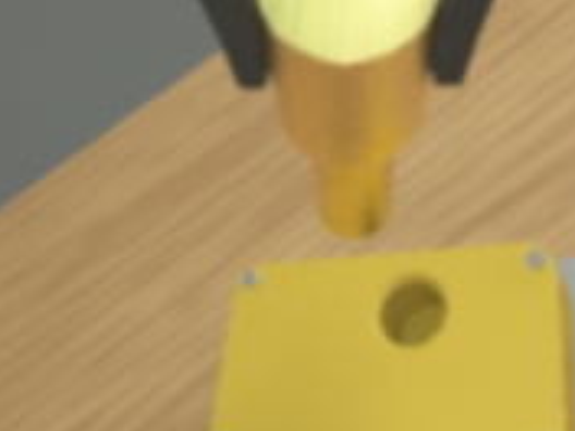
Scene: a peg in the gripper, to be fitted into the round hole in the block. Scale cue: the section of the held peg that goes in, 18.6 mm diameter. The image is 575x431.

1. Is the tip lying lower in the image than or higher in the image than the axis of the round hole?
higher
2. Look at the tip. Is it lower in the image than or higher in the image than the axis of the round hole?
higher
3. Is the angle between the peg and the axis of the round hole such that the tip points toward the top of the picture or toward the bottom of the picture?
up
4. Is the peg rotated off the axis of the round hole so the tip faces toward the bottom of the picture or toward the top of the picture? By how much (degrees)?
up, 6°
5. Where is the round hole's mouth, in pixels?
(408, 311)
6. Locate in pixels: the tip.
(354, 206)
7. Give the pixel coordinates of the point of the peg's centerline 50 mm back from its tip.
(351, 106)
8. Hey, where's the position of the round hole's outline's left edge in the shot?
(376, 315)
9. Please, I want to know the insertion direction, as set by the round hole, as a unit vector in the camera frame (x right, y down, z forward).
[0.37, 0.53, 0.76]
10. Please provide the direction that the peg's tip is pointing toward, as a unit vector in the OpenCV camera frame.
[0.01, 0.49, 0.87]
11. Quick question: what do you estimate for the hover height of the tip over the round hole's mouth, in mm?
39.3 mm
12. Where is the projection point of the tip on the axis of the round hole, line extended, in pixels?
(356, 253)
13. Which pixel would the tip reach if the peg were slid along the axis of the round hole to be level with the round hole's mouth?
(405, 267)
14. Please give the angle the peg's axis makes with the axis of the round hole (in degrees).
22°
